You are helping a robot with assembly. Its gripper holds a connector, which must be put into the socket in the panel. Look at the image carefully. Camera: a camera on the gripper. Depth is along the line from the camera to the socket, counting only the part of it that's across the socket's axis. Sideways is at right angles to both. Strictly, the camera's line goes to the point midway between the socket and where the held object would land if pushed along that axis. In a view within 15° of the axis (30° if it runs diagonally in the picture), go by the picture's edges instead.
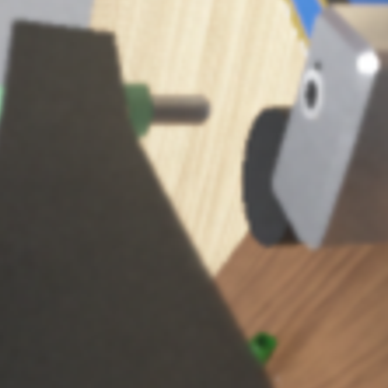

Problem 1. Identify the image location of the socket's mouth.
(311, 94)
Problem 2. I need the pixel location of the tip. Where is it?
(207, 109)
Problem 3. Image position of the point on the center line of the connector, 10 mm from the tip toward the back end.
(149, 110)
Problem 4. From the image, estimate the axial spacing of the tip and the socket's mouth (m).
0.0209
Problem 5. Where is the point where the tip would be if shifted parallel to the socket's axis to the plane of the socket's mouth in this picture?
(321, 108)
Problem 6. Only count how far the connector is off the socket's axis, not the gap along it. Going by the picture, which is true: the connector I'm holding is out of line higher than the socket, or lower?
lower
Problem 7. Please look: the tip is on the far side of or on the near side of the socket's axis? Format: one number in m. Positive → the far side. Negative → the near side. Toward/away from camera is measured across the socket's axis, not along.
-0.0044
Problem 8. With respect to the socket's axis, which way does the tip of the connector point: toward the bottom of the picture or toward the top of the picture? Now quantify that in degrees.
3° up
